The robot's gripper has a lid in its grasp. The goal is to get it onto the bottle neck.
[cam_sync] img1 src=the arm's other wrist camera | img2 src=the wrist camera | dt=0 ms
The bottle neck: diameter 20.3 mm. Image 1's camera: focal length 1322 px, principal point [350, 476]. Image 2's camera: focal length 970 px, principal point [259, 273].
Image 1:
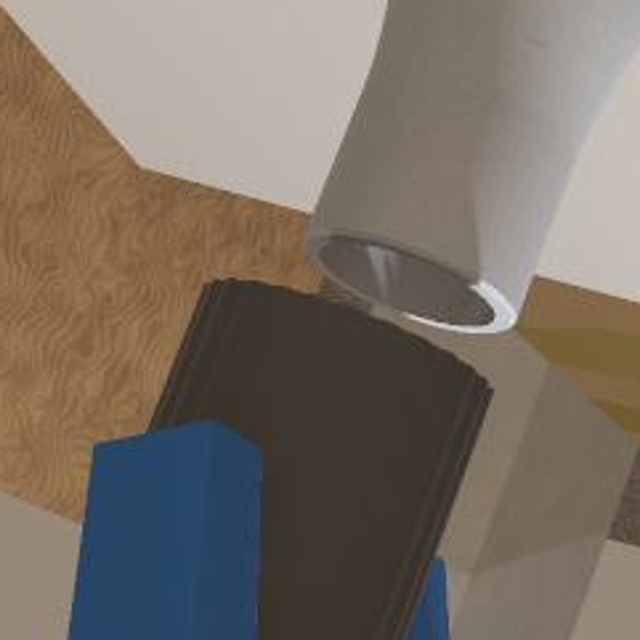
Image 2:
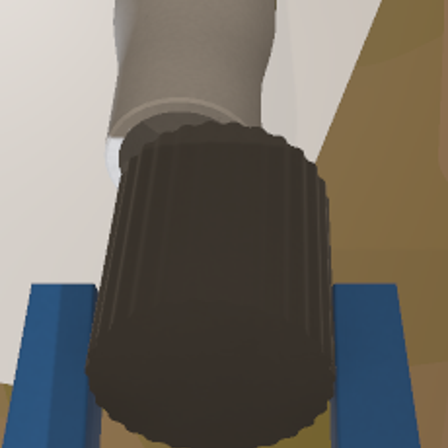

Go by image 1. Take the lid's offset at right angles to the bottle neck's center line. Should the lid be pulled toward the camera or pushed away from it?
pushed

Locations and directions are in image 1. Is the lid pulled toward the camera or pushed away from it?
pulled

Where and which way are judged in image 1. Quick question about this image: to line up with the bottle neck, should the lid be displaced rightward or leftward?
It should be displaced rightward.

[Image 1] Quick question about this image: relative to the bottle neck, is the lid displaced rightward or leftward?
It's displaced leftward.

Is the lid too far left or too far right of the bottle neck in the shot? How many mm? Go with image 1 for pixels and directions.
Left, 3 mm
